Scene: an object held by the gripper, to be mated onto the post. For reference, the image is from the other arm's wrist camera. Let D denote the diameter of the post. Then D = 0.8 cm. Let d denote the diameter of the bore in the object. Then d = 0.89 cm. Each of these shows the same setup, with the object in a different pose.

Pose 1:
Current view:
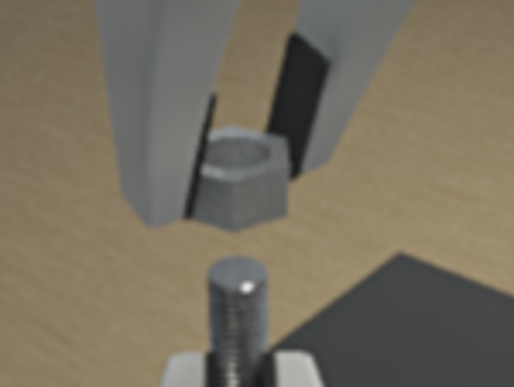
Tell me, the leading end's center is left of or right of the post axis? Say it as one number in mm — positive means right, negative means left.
-0.4
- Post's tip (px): x=237, y=271
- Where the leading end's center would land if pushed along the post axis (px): x=234, y=277
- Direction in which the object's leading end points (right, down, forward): [0.01, 0.91, 0.42]

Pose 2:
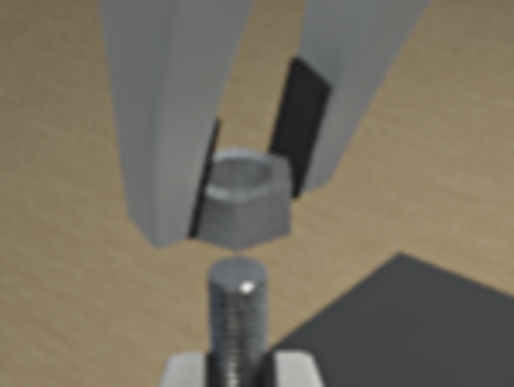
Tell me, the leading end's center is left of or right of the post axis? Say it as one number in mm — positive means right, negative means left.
0.0
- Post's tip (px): x=237, y=271
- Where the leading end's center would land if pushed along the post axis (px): x=237, y=271
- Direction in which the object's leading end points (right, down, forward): [0.01, 0.91, 0.42]
